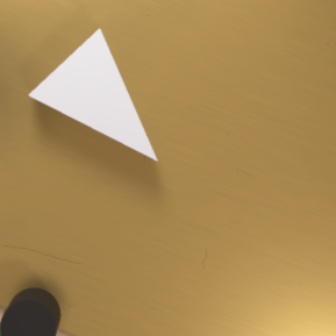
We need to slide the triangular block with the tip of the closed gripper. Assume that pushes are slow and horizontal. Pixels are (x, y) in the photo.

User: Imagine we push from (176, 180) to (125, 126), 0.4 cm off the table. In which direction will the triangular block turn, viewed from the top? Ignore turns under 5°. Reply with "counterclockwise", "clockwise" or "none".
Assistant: none
